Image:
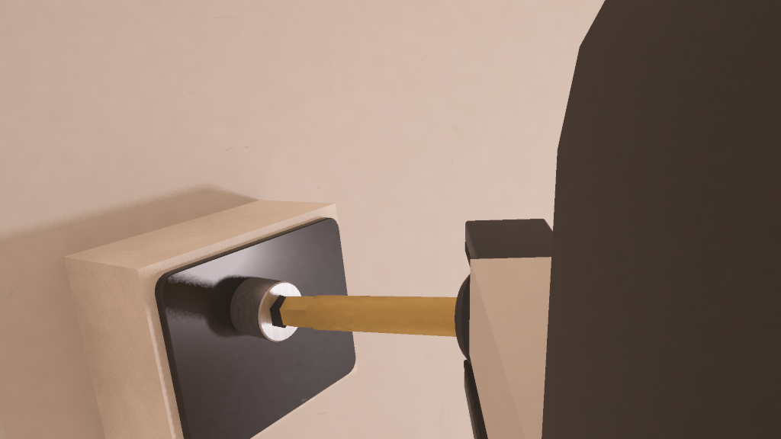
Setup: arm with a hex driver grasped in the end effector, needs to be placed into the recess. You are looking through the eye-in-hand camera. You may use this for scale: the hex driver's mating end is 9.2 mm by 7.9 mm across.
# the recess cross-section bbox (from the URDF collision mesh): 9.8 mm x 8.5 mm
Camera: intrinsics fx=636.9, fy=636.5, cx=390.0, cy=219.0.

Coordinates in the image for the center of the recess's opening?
[282, 311]
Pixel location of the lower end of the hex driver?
[289, 311]
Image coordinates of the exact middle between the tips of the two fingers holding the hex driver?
[502, 305]
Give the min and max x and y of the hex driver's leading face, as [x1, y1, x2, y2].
[279, 298, 297, 324]
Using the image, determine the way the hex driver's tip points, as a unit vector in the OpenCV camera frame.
[-0.85, 0.05, 0.53]
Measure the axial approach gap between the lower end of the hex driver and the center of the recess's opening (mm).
2 mm
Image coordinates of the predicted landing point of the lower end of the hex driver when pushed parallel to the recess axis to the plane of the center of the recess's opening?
[284, 310]
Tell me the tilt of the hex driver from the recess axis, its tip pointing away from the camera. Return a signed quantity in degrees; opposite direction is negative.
-4
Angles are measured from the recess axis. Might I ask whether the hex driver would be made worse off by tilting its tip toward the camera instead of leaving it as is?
Yes
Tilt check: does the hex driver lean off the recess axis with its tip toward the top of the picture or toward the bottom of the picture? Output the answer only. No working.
down
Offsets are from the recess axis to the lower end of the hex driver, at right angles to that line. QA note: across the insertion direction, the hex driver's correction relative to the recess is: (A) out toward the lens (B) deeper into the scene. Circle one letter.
A
